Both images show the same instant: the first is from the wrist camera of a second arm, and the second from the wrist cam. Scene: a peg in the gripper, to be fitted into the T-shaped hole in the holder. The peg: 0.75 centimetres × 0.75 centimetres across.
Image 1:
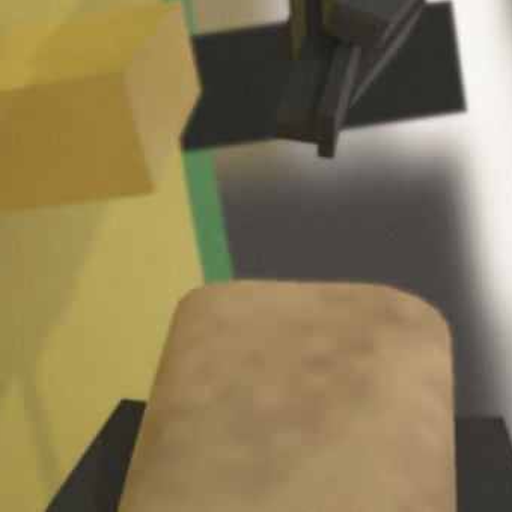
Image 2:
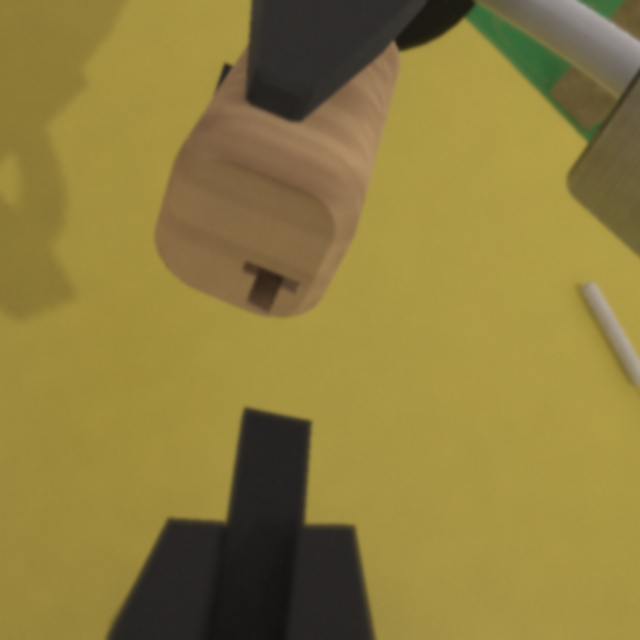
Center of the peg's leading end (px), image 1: (303, 134)
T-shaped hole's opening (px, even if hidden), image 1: (248, 314)
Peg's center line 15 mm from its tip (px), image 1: (326, 60)
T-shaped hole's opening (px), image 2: (264, 290)
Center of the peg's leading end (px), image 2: (271, 432)
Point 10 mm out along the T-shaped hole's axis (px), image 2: (245, 343)
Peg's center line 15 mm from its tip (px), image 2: (259, 547)
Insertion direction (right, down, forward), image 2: [0.14, -0.59, 0.79]
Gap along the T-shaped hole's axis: 24 mm
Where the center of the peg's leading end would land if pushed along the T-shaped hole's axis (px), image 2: (314, 290)
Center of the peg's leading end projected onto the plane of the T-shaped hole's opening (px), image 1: (274, 276)
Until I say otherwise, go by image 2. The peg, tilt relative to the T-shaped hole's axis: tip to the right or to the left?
Left
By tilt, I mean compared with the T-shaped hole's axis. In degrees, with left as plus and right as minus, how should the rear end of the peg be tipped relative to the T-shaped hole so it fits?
+7°
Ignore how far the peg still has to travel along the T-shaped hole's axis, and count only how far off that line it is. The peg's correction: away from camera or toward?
Away from the camera.
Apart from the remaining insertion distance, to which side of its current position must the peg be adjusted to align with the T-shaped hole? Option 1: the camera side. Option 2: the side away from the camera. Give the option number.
2
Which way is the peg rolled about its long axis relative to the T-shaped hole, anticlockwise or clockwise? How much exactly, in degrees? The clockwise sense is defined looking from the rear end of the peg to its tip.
6 deg anticlockwise
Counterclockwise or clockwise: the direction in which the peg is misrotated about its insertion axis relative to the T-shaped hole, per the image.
counterclockwise
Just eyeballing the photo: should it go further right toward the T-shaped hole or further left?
It should go further left.
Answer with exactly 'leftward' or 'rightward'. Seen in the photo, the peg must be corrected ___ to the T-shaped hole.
leftward
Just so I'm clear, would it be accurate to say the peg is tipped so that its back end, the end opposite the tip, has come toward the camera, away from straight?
Yes
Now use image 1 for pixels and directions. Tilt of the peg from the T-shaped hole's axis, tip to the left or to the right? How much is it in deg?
3 deg left
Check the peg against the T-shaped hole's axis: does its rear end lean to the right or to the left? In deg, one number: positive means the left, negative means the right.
-3
